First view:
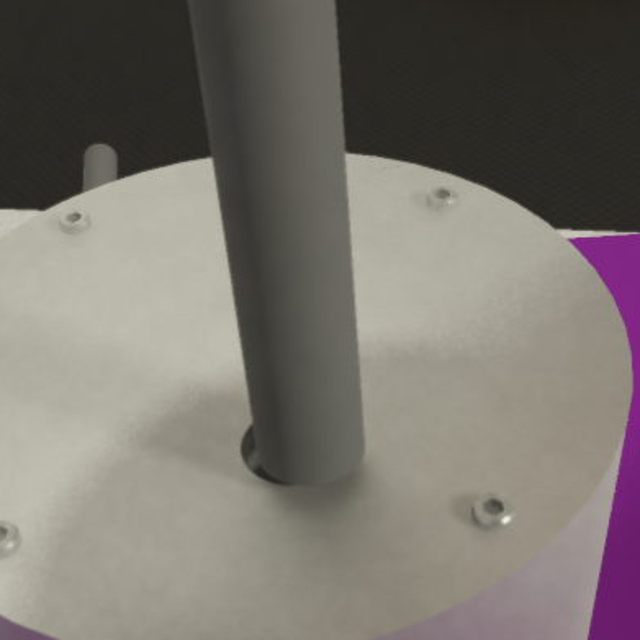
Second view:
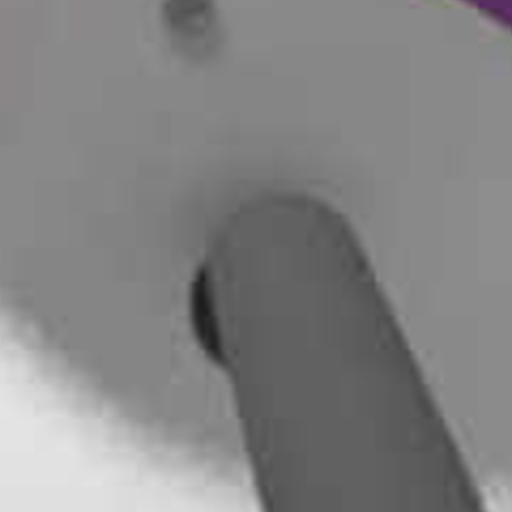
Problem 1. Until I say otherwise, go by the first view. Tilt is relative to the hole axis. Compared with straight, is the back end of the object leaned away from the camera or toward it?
Away from the camera
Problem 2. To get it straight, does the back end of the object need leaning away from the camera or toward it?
Toward the camera
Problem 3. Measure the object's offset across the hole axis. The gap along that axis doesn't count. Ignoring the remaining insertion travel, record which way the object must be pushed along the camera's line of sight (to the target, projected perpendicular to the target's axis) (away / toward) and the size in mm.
Away, 3.6 mm
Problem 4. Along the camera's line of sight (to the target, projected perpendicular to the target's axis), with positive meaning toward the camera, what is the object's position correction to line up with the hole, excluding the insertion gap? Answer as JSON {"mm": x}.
{"mm": -3.6}
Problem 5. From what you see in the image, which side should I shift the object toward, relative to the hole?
The left
